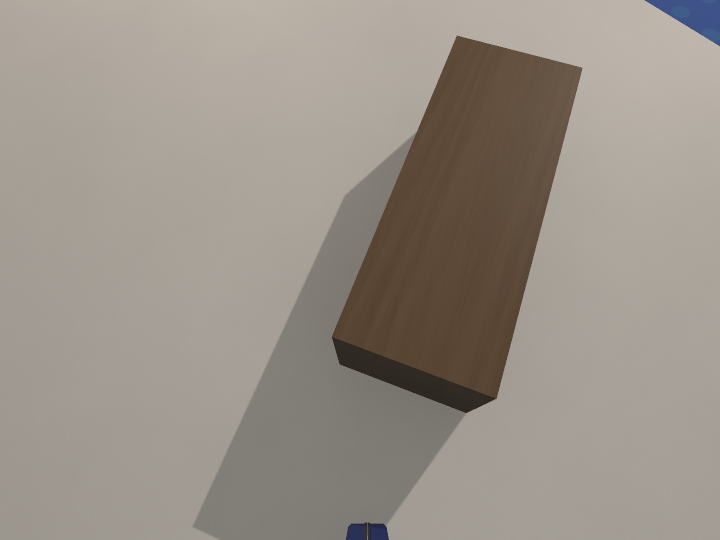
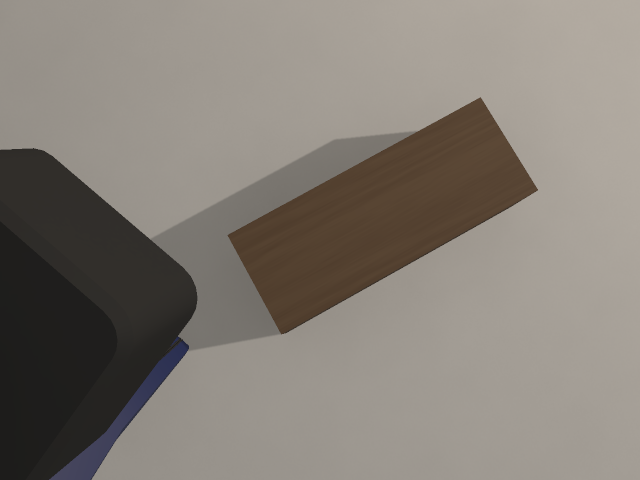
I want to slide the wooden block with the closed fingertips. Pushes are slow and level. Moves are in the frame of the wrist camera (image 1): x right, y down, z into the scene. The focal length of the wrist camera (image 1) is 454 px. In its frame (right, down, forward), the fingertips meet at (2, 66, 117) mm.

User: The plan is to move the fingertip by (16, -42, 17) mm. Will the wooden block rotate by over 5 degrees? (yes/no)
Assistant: no
